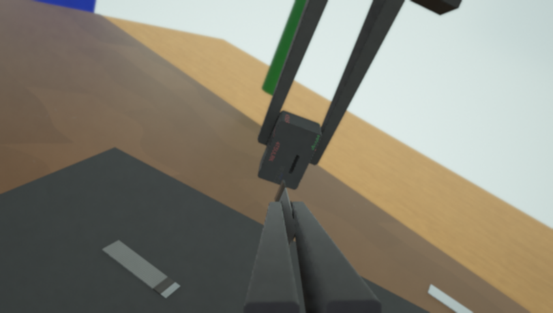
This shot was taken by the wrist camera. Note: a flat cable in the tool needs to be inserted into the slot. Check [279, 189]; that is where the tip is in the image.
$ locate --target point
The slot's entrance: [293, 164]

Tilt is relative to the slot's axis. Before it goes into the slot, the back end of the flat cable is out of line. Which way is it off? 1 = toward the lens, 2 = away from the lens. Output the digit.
1
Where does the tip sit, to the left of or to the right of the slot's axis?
Left
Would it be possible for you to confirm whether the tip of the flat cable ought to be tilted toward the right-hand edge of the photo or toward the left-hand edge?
It ought to be tilted toward the right-hand edge.
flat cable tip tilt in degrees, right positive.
-8
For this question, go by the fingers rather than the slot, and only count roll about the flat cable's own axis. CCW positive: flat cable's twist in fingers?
-22°
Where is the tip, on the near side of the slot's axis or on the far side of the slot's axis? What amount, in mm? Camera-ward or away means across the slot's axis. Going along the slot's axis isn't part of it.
5.4 mm to the far side
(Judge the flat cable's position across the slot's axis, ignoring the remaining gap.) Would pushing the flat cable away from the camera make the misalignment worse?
Yes
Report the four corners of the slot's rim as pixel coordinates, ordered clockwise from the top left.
[296, 155], [299, 156], [291, 174], [288, 173]
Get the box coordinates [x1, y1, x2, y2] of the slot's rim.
[288, 155, 299, 174]
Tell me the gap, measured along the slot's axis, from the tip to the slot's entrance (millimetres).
19.7
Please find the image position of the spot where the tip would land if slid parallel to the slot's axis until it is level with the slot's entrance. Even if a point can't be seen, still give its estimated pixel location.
[280, 171]
